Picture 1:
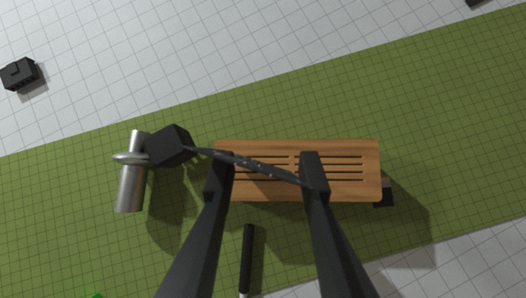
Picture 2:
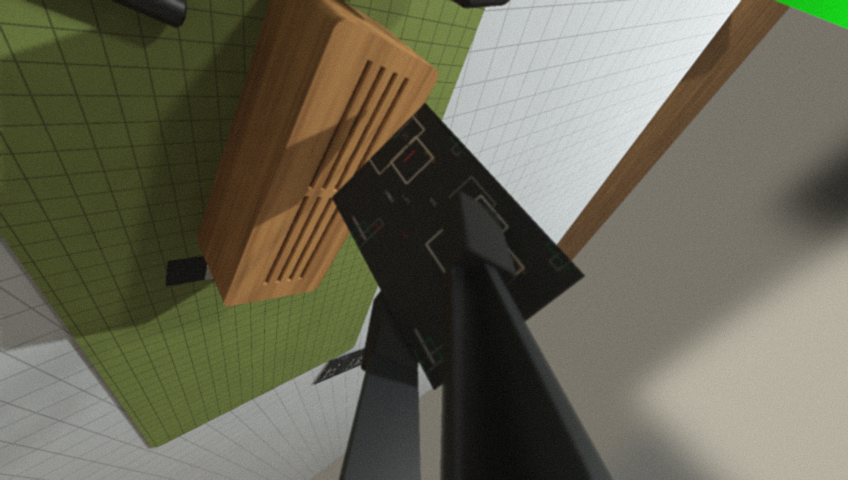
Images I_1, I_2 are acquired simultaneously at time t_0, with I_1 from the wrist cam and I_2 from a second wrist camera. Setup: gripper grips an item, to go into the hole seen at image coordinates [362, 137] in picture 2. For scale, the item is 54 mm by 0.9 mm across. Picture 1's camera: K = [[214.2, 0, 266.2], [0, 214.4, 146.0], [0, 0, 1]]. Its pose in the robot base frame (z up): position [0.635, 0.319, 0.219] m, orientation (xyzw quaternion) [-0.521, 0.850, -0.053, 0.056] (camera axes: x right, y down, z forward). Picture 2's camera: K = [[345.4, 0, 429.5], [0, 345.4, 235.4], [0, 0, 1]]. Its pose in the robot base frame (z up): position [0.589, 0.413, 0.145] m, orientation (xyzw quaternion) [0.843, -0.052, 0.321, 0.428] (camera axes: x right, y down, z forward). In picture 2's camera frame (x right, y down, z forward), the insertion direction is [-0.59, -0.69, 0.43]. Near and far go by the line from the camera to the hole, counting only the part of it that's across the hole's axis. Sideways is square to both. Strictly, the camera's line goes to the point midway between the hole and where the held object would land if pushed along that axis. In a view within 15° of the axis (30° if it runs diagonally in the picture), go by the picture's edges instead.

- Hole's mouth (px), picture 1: (256, 164)
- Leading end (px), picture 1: (256, 160)
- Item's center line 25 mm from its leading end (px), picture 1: (254, 161)
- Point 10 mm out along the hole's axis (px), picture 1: (254, 163)
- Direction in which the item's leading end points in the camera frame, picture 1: [0.00, 0.04, 1.00]
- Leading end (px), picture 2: (376, 152)
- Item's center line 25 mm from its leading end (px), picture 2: (405, 193)
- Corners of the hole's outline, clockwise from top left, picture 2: (392, 76), (394, 77), (337, 188), (335, 187)
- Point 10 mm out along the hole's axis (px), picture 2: (375, 151)
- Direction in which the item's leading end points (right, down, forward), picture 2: [-0.49, -0.72, 0.49]
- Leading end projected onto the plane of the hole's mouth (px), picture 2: (366, 140)
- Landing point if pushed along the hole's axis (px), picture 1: (257, 161)
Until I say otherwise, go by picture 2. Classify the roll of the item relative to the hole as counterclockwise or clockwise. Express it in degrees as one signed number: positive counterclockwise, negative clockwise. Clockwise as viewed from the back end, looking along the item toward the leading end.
-17.8
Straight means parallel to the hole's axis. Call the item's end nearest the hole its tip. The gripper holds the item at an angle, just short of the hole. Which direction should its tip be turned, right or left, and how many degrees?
Left, 4.9 degrees
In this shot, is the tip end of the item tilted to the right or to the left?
It's tilted to the right.
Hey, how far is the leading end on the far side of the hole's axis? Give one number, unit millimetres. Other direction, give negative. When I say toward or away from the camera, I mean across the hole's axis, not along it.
+2.8
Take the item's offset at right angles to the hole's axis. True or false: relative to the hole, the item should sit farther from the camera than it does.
False
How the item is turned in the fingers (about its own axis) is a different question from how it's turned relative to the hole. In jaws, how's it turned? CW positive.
+17.8°
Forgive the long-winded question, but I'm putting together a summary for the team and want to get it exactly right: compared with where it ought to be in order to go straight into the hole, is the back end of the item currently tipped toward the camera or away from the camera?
Toward
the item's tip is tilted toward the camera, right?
no
